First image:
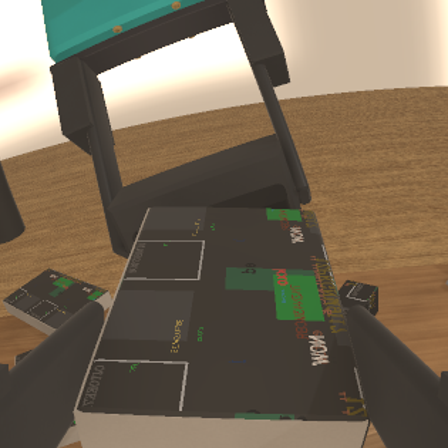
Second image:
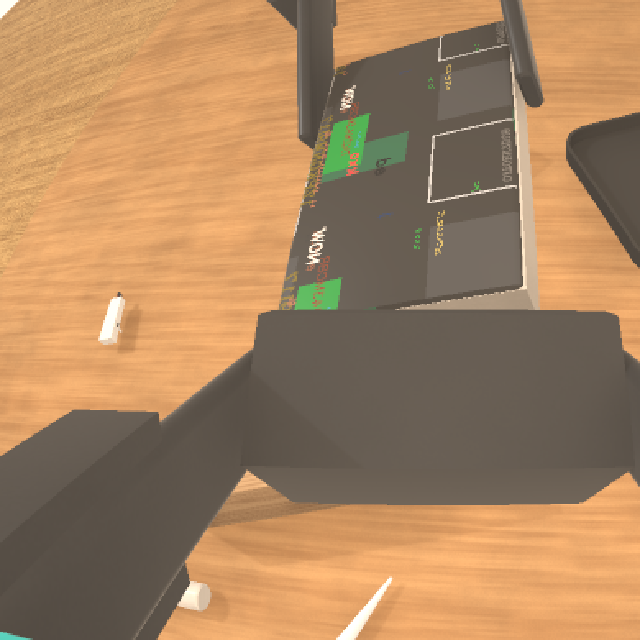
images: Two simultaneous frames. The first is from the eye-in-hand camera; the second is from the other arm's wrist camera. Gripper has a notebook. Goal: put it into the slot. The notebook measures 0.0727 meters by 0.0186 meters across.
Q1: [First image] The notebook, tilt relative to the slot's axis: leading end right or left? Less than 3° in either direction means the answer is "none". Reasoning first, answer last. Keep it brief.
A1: Leading end at (231, 226)
50 mm back along its center line: (229, 285)
If it were straight, that would be at (230, 275)
The difference has a component of 1.1 px left
At about 2.83 px/mm, that's 1.1 / 2.83 = 0.4 mm
Its tail end leans asin(0.4 / 50) = 0° that way
=> none
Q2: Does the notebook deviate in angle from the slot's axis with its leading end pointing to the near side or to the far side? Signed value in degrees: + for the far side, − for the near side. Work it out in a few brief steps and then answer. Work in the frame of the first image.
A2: Leading end at (231, 226)
50 mm back along its center line: (229, 285)
If it were straight, that would be at (230, 275)
The difference has a component of 10.2 px to the far side
At about 2.52 px/mm, that's 10.2 / 2.52 = 4.0 mm
Its tail end leans asin(4.0 / 50) = 5° that way, so its leading end points to the near side
=> -5
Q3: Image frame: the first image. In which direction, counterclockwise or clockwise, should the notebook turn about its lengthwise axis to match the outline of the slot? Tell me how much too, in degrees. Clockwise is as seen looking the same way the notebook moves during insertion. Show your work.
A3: Across its leading end, its midline runs from (150, 225) to (312, 228)
Matched to the slot, that would run from (157, 249) to (310, 202)
So it's rolled about 20° clockwise
=> Counterclockwise, 20°
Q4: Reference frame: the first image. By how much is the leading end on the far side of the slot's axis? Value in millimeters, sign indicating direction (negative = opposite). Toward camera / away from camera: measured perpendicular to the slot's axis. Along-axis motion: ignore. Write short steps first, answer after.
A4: The first image: leading end at (231, 226), slot at (211, 226)
The second image: leading end at (400, 326), slot at (435, 347)
Let g be the gap along the axis, d the offset away from the first image's camera, and s the offset to the right in the first image
s ≈ 8.8 mm
In the first image it looks -1.2 mm out along the axis: 0.35 g + 0.93 d - 0.05 s = -1.2
In the second image it looks 5.6 mm out along the axis: 0.91 g - 0.37 d - 0.16 s = 5.6
Solving: g = 6.4 mm, d = -3.2 mm
=> -3.2
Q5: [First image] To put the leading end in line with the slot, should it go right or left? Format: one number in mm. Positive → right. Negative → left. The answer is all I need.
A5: -8.8
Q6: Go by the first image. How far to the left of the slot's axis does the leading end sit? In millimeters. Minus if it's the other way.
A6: -8.8
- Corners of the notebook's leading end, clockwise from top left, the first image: (149, 208), (314, 211), (311, 245), (151, 241)
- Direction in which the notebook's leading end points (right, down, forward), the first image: [0.07, -0.63, 0.77]
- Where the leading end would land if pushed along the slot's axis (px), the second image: (399, 347)
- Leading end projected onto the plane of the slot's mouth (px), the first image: (231, 221)
